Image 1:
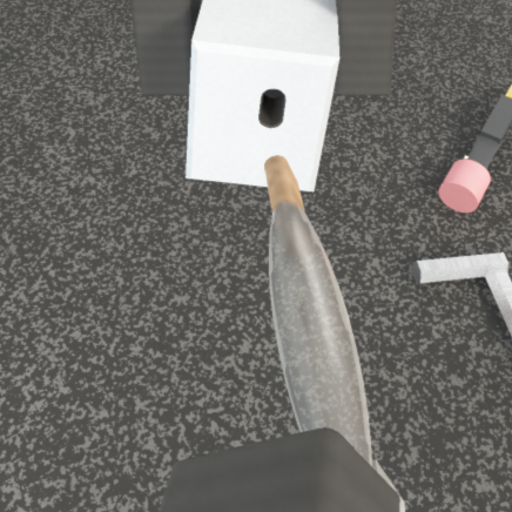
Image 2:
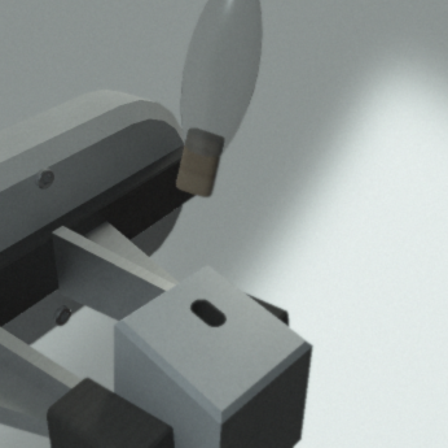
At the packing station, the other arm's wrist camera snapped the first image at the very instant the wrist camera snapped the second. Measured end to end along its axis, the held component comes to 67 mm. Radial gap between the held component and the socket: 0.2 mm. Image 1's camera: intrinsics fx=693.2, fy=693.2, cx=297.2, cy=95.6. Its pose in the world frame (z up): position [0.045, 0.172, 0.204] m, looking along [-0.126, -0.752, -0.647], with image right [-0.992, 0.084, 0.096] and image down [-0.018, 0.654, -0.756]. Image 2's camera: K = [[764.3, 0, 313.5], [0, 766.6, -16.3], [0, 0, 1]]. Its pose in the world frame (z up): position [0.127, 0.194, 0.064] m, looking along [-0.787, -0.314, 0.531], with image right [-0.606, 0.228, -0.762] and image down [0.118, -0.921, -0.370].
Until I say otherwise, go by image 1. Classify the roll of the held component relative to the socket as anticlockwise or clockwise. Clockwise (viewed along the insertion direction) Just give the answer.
anticlockwise
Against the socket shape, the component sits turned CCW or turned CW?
CCW
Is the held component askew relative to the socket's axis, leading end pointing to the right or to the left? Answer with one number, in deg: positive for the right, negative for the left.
-11
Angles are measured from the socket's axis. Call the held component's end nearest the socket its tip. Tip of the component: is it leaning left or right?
Left.
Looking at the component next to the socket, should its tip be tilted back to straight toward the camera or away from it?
Its tip should be tilted back away from the camera.
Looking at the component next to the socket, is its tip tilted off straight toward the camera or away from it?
Its tip is tilted off toward the camera.
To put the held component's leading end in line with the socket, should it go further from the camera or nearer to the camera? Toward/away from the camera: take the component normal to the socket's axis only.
further
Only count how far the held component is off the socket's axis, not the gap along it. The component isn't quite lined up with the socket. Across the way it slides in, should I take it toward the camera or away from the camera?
away
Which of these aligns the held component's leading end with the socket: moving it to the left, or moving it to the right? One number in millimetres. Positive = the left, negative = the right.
2
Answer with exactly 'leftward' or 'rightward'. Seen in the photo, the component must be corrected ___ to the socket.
leftward
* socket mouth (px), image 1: (272, 108)
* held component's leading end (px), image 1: (280, 173)
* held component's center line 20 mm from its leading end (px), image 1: (309, 307)
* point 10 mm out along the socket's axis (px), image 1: (268, 149)
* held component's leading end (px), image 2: (194, 189)
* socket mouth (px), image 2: (208, 312)
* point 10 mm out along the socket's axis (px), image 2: (210, 269)
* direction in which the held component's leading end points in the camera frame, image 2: [-0.23, 0.95, 0.22]
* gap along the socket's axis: 22 mm
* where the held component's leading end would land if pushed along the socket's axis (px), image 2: (189, 288)
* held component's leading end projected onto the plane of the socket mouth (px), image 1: (286, 73)
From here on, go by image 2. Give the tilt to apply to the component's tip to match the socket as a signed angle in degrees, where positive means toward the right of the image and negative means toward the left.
+9°
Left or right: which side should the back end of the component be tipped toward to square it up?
Left
